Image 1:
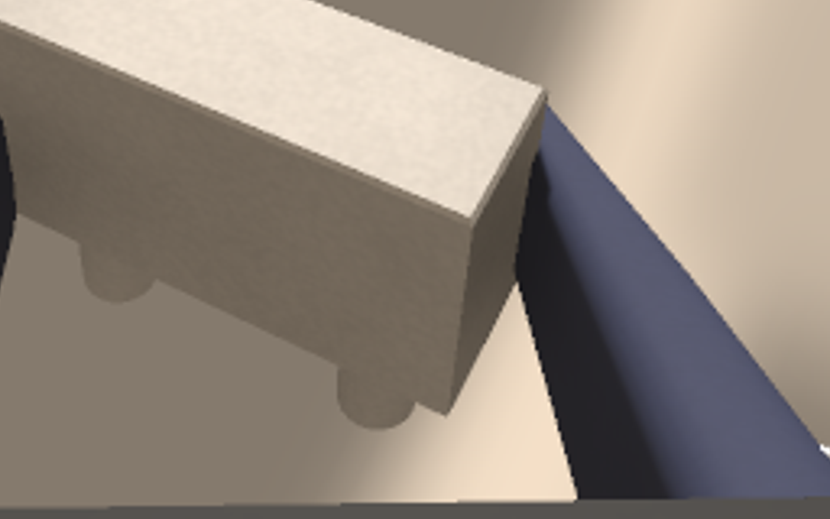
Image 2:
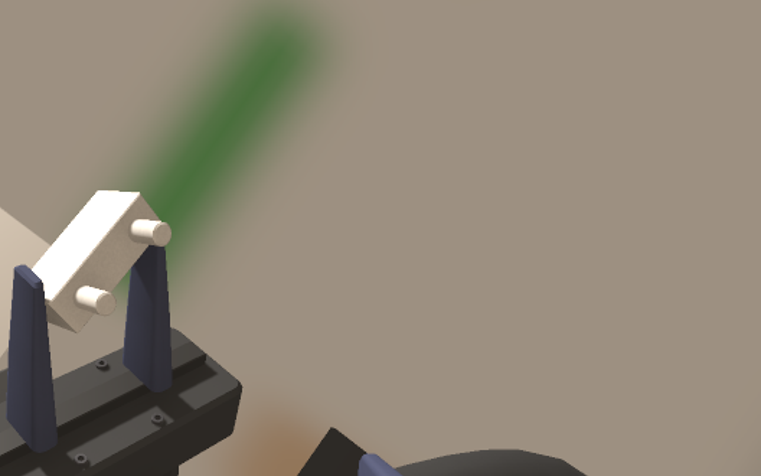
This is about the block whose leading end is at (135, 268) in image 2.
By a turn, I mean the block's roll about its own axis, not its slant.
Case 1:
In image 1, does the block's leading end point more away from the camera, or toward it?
Away

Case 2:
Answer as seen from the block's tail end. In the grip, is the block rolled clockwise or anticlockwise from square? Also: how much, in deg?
29.8° clockwise

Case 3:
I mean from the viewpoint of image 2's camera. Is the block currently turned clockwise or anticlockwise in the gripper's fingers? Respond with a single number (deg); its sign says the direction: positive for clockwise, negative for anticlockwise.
-29.8

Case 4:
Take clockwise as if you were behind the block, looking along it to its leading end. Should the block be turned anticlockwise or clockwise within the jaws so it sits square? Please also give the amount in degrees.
29.8° anticlockwise

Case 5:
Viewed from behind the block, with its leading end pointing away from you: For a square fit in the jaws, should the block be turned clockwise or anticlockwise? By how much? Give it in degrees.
29.8° anticlockwise
